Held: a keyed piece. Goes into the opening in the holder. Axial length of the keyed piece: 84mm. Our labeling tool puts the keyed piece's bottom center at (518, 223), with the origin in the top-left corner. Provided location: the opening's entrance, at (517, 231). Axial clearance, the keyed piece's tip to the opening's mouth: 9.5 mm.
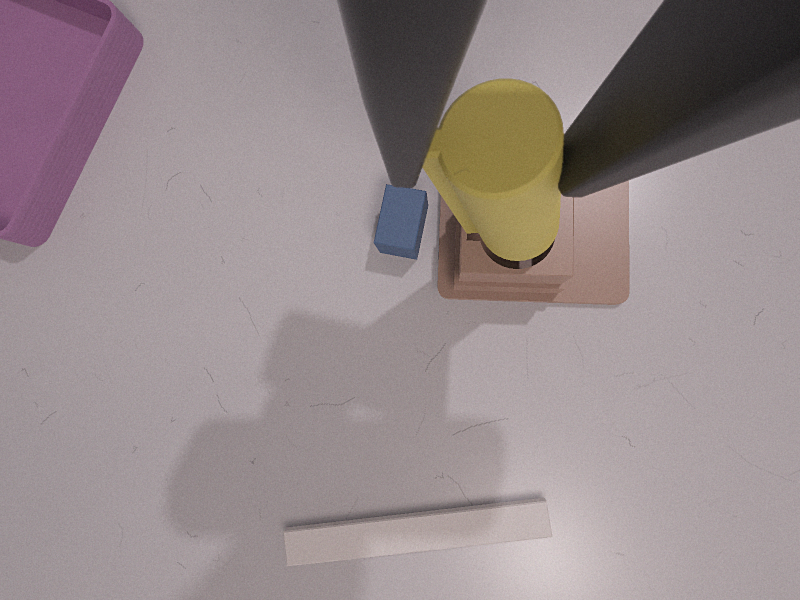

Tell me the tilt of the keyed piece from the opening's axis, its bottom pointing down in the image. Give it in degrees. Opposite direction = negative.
1

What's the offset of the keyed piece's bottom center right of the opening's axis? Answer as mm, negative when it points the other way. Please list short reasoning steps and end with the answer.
Bottom at (518, 223), opening at (517, 231)
Gap along the axis ≈ 9.5 mm
Pushed straight in, it lands at (515, 228)
Its miss has a component of 1.3 px left
Scale that way ≈ 2.52 px/mm
Offset = 1.3 / 2.52 = 0.5 mm
Answer: -0.5

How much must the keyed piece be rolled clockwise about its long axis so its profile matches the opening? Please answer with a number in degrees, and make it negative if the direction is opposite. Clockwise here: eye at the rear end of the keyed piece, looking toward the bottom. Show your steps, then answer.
Across its bottom, its midline runs from (476, 224) to (562, 221)
Matched to the opening, that would run from (476, 224) to (562, 221)
So it's rolled about 0°
Answer: 0

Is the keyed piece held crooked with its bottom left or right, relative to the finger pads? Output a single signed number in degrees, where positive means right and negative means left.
19

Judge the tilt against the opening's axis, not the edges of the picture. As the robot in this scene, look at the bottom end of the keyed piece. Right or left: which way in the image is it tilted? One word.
right

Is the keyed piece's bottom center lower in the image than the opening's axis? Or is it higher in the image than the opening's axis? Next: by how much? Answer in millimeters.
1.3 mm higher

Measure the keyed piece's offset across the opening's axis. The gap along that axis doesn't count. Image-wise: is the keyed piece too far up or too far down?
Too far up

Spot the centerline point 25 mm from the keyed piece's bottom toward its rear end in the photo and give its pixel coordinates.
(514, 205)

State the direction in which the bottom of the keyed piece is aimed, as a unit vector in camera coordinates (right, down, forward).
[0.28, 0.12, 0.95]

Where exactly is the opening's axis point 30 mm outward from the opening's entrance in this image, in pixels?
(527, 212)
